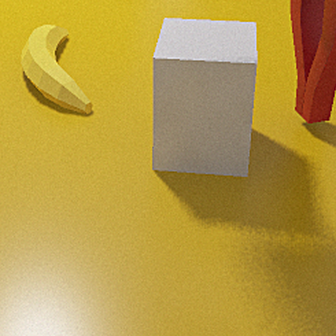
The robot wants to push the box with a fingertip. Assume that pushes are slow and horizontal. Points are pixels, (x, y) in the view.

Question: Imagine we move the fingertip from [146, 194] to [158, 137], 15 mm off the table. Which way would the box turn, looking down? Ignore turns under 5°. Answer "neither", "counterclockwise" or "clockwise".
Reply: clockwise

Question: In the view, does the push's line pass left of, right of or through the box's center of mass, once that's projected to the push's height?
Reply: Left of it

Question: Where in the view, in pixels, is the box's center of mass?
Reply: [204, 95]

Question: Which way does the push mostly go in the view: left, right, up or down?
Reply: up
